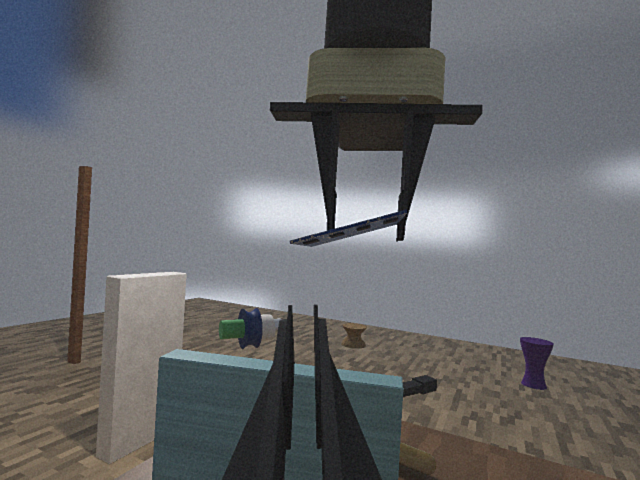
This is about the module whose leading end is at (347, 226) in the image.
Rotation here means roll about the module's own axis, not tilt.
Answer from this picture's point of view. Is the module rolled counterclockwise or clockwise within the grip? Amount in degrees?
18° counterclockwise

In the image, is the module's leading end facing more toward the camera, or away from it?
Toward

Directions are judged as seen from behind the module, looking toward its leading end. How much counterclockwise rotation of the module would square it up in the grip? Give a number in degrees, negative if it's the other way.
18

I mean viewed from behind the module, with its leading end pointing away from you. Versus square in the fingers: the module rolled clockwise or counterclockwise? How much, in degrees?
18° clockwise

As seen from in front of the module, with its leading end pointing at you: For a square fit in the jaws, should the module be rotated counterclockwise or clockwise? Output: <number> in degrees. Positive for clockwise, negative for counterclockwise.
18
